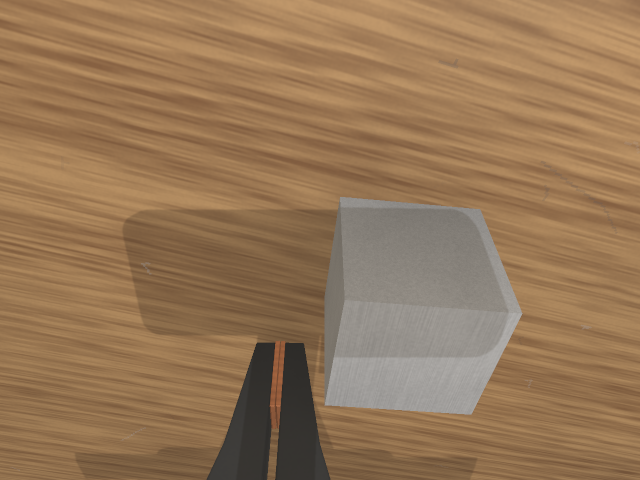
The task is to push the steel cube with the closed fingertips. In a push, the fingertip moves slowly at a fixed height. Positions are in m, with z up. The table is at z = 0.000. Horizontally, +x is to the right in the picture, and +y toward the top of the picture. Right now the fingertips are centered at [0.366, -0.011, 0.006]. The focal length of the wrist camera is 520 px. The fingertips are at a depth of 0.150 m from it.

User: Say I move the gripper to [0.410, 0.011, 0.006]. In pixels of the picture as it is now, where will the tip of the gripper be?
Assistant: [448, 297]

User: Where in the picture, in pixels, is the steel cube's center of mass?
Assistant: [404, 304]

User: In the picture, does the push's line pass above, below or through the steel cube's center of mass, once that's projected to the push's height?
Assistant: Below it

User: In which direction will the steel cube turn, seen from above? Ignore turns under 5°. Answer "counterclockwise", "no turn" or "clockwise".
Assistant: counterclockwise

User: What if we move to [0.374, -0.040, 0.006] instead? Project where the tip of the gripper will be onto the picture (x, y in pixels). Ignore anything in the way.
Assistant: [312, 410]
